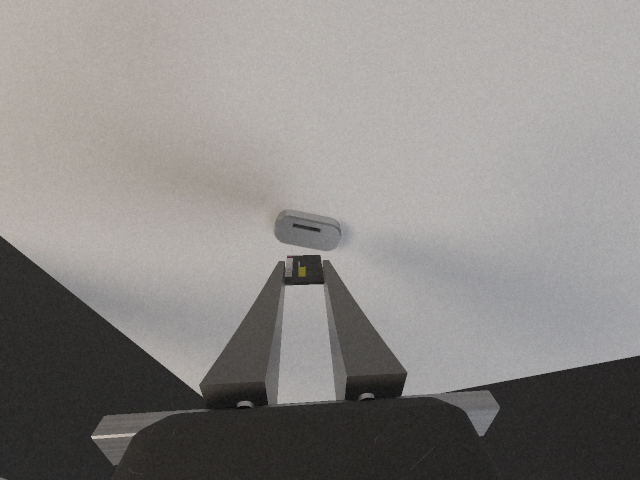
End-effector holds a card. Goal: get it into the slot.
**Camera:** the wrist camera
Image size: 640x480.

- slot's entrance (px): [306, 228]
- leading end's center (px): [303, 256]
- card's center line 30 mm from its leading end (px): [304, 281]
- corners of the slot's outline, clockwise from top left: [292, 223], [321, 229], [320, 232], [292, 226]
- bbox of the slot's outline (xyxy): [292, 223, 321, 232]
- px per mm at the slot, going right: 1.1
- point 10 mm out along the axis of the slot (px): [306, 233]
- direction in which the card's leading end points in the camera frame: [-0.07, -0.45, 0.89]
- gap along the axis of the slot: 44.4 mm
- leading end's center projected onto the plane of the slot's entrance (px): [307, 227]
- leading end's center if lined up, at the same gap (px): [303, 257]
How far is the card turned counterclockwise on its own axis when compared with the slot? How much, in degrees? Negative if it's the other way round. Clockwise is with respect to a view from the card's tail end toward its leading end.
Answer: +12
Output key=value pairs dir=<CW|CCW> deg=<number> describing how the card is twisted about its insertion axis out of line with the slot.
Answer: dir=CCW deg=12
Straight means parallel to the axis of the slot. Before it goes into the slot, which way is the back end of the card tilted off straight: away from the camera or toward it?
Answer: The back end is tilted 4° toward the camera.
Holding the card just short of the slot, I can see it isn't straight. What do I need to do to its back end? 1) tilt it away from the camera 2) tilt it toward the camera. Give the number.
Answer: 1
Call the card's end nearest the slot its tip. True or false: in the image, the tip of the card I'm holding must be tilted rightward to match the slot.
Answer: True
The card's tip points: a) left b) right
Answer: a
